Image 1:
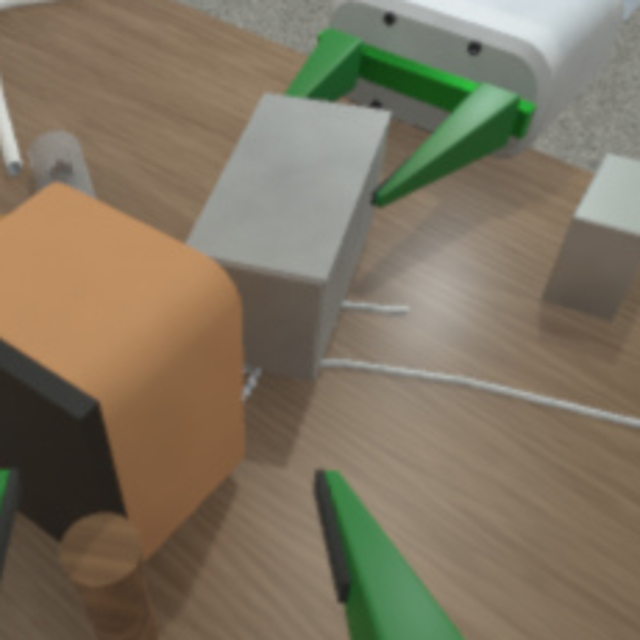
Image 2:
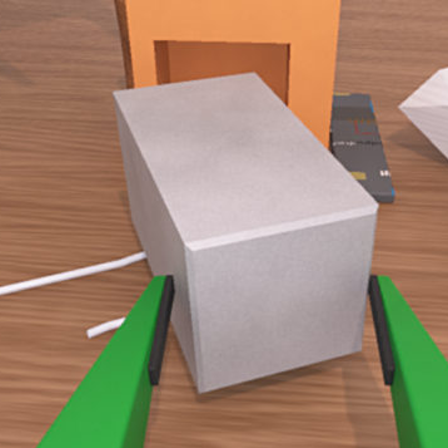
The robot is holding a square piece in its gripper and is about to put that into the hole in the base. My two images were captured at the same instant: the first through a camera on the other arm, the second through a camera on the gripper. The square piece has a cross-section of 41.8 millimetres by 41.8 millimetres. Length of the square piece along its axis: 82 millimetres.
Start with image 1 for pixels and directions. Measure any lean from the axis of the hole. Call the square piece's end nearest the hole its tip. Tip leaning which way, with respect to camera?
Toward the camera.
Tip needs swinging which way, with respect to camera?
Away from the camera.
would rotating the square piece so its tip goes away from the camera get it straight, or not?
yes
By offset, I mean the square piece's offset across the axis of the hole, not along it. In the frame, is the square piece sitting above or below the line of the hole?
Below
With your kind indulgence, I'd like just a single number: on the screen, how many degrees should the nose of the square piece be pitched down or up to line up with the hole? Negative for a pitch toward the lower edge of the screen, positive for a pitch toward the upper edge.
+17°
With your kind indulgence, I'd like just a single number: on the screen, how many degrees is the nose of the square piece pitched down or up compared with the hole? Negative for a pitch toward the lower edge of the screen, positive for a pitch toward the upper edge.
-17°
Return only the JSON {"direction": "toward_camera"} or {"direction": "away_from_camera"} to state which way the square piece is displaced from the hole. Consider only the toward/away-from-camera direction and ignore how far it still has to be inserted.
{"direction": "toward_camera"}
